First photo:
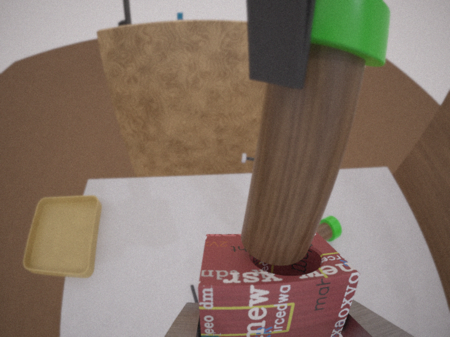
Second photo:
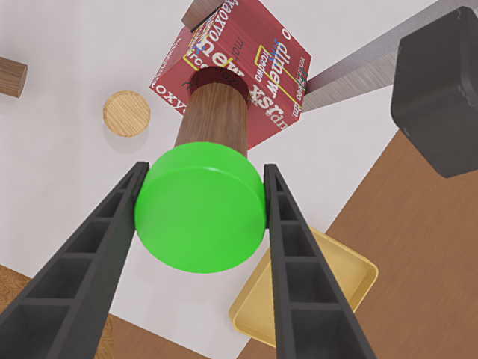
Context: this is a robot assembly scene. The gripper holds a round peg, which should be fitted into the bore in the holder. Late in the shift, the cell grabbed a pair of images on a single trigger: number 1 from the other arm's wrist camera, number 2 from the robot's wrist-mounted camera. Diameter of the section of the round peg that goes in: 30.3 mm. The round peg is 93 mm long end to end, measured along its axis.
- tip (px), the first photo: [275, 239]
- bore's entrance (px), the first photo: [287, 255]
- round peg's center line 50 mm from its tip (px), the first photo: [305, 126]
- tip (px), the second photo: [217, 112]
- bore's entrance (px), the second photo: [219, 94]
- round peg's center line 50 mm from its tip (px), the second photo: [209, 161]
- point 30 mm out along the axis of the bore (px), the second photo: [203, 135]
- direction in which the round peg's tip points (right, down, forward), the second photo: [0.01, -0.51, 0.86]
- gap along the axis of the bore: 6 mm
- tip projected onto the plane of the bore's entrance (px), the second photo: [220, 104]
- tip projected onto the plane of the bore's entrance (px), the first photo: [274, 251]

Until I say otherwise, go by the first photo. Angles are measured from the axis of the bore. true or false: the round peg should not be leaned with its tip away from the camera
true

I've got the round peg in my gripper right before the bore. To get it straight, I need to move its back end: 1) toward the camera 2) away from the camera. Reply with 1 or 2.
2

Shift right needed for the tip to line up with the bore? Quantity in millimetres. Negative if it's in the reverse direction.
6

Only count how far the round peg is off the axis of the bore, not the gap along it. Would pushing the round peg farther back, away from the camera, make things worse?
Yes

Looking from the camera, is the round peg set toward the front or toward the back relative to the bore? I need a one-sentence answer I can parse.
It is set toward the back.

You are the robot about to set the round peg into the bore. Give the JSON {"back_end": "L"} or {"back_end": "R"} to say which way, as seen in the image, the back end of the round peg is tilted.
{"back_end": "R"}

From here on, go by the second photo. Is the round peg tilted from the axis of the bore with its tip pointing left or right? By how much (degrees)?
left, 4 deg

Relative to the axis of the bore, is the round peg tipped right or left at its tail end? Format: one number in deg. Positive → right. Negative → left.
4
